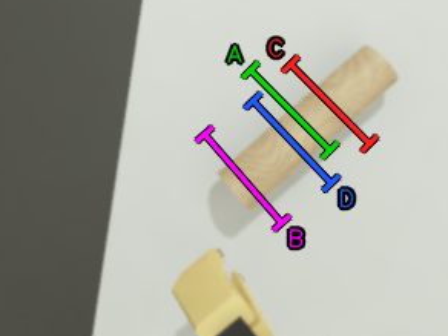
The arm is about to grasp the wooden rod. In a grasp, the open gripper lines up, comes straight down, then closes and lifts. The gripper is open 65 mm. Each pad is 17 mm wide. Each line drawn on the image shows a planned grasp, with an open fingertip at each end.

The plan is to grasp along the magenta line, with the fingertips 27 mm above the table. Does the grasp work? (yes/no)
no
